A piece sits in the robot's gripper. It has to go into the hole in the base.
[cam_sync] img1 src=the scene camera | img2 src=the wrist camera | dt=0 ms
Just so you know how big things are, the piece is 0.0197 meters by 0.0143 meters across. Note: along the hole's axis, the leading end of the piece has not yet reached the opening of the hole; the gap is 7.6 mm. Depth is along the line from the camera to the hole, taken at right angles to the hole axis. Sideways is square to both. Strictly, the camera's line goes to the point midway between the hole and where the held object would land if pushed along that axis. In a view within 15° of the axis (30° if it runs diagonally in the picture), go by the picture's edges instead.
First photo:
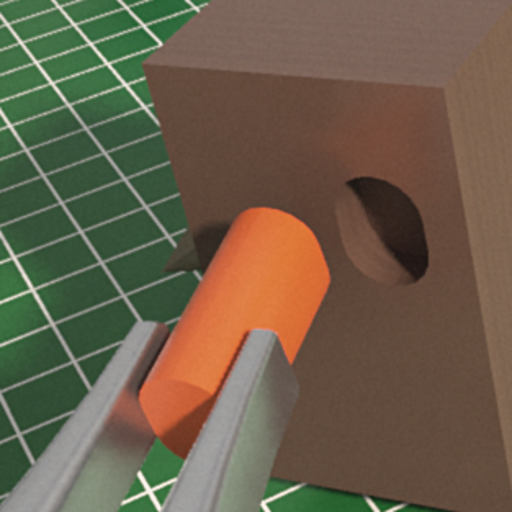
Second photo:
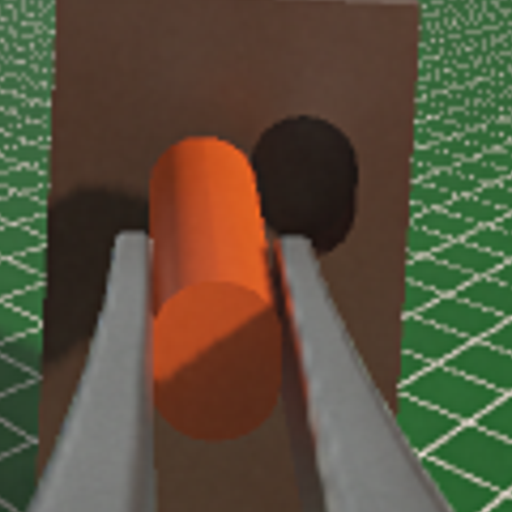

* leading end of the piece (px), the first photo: [281, 254]
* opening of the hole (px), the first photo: [381, 232]
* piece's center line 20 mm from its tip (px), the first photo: [233, 348]
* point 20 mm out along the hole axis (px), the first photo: [324, 309]
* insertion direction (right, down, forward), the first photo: [0.37, -0.58, 0.73]
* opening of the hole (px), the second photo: [303, 187]
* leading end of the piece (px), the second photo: [201, 204]
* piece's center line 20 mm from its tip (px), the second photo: [209, 286]
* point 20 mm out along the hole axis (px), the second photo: [310, 240]
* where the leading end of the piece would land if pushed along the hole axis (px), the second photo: [203, 186]
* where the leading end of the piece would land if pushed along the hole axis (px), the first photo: [303, 227]
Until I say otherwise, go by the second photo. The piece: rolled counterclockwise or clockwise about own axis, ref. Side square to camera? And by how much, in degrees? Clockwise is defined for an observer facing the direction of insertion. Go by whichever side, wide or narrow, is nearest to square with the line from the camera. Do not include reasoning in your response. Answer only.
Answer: clockwise, 7°
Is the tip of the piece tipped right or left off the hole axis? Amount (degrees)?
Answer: left, 4°
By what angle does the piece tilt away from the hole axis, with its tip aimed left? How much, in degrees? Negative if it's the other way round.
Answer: +4
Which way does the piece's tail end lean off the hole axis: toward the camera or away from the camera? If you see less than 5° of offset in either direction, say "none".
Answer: away
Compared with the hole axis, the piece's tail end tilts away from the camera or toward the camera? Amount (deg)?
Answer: away, 9°
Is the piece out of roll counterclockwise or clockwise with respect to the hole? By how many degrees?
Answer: counterclockwise, 1°
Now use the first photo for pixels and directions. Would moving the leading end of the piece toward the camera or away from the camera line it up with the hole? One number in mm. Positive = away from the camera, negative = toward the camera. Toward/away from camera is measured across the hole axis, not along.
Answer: -9.8
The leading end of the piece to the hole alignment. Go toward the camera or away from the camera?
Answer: toward
